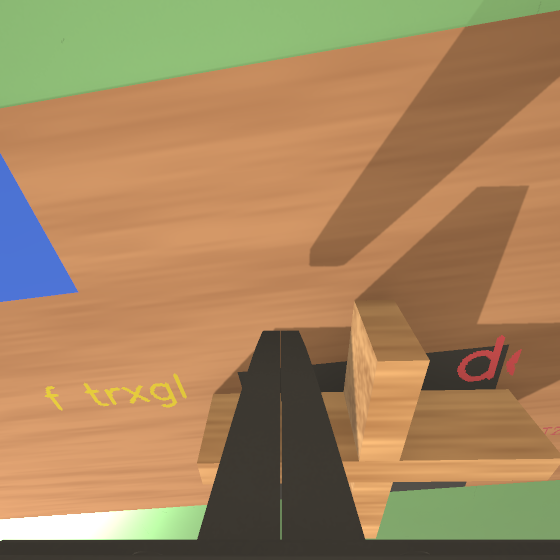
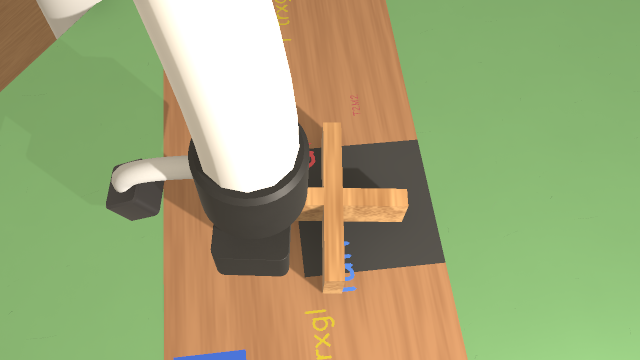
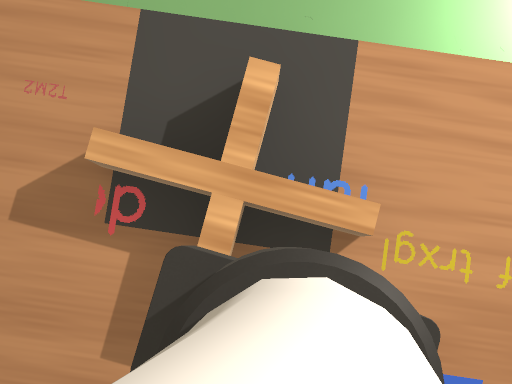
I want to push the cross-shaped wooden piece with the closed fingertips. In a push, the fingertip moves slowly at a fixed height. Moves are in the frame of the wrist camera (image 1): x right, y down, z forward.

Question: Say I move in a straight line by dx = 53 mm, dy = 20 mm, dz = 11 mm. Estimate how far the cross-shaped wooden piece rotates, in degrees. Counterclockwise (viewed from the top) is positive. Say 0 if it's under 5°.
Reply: -26
